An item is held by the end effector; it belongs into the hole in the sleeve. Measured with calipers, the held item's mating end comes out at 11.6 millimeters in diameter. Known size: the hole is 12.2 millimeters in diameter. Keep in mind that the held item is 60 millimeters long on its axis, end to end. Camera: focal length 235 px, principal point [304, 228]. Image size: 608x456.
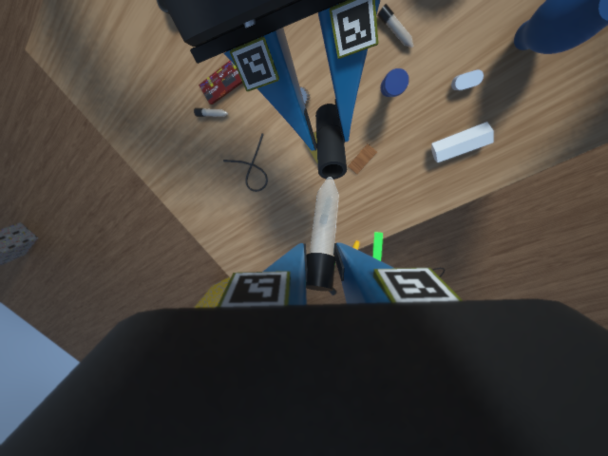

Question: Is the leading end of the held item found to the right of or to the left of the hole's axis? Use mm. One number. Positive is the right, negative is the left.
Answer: -1.7
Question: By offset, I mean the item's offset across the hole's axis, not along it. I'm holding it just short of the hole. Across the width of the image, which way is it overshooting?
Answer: To the left.
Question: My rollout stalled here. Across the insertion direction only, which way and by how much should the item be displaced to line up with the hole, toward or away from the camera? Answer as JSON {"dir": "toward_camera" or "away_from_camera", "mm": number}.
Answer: {"dir": "away_from_camera", "mm": 5.6}
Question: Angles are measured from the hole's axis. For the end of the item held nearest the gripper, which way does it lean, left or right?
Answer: left
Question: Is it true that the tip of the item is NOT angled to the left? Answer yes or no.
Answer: yes
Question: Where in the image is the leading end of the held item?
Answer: [329, 178]
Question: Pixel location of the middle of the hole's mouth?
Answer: [332, 171]
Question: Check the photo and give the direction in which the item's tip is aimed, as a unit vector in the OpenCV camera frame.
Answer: [0.14, -0.92, 0.37]
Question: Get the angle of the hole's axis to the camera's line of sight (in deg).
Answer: 52.3
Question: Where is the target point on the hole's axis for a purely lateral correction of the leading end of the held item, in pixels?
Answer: [333, 183]
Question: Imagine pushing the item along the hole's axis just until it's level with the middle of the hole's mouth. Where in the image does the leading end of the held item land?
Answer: [329, 165]
